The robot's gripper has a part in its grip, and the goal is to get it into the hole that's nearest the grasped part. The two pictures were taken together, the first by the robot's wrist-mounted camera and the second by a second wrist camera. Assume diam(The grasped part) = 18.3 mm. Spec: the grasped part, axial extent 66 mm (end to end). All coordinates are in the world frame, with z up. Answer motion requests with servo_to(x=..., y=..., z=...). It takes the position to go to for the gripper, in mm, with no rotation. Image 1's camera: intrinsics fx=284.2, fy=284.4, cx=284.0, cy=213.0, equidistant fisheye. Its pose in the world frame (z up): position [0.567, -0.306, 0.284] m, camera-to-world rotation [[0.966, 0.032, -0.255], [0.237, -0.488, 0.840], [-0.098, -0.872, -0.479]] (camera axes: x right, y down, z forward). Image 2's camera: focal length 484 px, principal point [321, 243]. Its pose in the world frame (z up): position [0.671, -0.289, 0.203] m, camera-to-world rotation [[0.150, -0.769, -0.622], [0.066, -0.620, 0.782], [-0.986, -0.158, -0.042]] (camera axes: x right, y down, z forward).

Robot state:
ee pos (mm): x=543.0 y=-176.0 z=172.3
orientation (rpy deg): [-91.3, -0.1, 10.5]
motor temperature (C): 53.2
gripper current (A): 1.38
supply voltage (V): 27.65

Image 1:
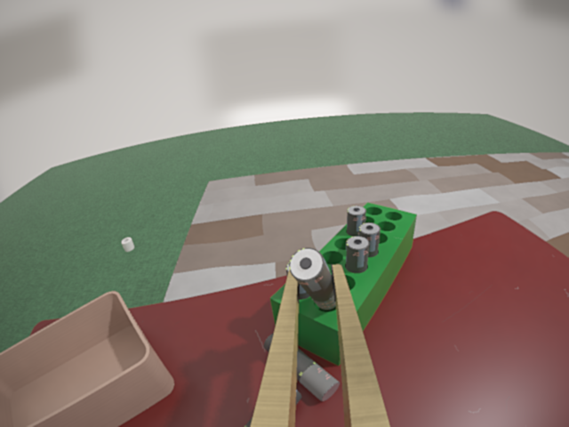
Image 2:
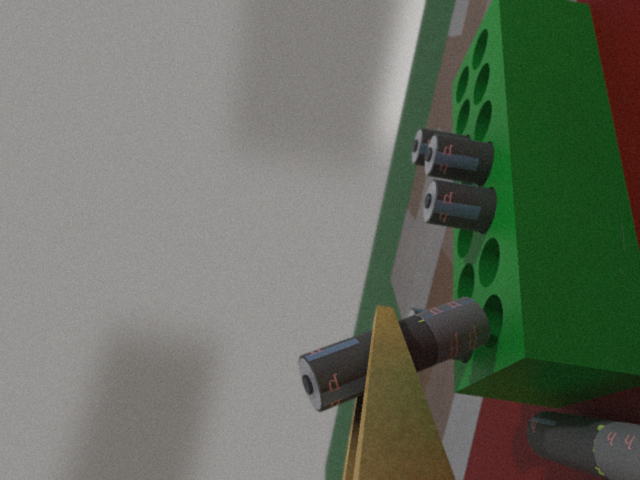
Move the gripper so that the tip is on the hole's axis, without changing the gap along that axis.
servo_to(x=542.6, y=-174.1, z=172.3)

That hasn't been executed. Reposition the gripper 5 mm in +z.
servo_to(x=543.0, y=-176.0, z=177.3)
